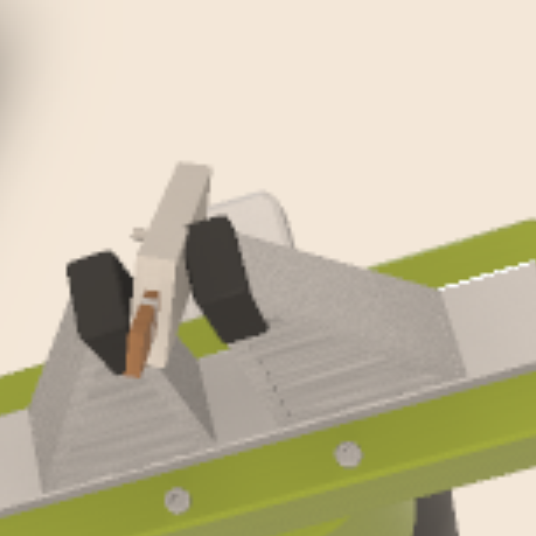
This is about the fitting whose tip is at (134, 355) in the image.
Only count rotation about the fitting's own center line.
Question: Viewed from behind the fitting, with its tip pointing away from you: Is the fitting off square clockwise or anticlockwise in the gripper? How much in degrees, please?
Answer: Anticlockwise, 25°
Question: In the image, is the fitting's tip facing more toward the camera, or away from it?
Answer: Toward
